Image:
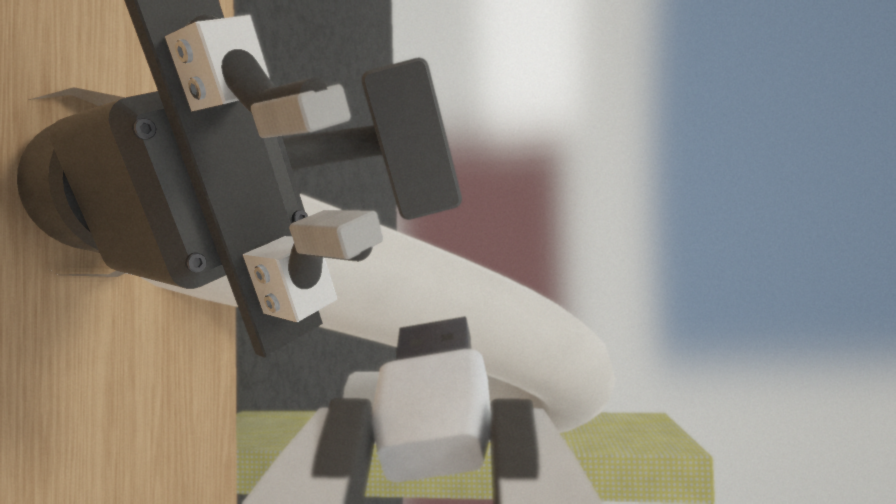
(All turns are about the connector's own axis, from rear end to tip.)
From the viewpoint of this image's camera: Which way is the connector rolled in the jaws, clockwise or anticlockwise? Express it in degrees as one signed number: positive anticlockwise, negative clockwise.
10
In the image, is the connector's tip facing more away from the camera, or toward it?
away
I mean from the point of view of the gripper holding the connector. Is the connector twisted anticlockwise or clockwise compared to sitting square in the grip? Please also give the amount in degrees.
10 degrees anticlockwise
